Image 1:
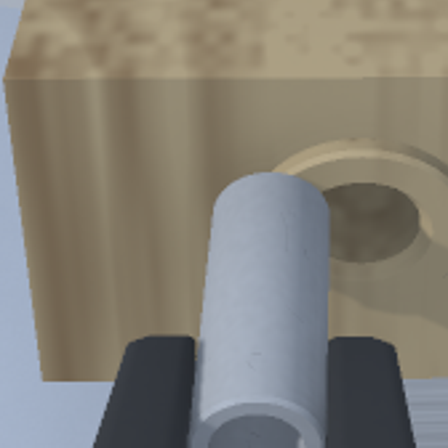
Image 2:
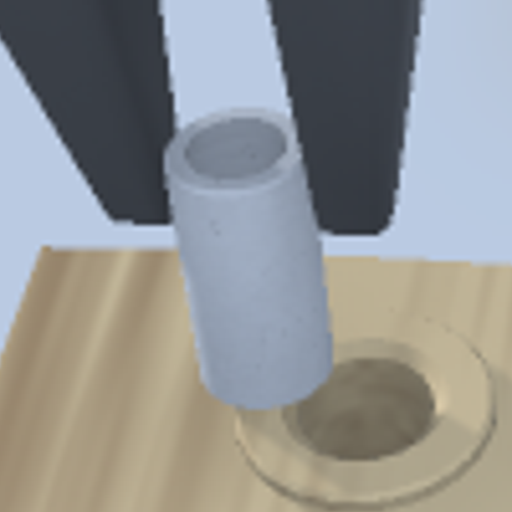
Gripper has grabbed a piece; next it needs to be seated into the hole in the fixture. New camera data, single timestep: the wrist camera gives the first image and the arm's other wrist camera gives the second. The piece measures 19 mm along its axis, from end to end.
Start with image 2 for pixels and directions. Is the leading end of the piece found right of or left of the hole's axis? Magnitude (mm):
6 mm left
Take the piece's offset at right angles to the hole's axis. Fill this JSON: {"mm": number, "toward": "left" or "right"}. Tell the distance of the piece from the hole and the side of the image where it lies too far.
{"mm": 6, "toward": "left"}
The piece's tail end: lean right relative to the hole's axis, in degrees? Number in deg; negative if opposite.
1.0
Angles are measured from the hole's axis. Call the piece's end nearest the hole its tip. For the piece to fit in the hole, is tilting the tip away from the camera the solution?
Yes
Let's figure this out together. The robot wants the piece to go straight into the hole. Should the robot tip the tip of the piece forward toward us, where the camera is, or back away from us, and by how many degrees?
Back away from us, 3.3 degrees.
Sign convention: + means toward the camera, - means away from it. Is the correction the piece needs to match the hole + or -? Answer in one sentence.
The correction is +.
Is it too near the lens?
No
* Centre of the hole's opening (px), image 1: (361, 233)
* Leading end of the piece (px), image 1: (271, 216)
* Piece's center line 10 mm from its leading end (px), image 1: (264, 325)
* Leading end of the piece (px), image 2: (267, 362)
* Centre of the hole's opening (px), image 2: (364, 398)
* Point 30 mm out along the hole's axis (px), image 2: (324, 66)
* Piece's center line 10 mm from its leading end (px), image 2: (251, 257)
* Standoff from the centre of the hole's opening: 0 mm
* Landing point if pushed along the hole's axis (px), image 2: (267, 366)
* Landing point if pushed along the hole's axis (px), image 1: (271, 212)
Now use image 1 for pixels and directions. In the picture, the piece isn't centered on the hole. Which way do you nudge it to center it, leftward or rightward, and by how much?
Rightward, 7 mm
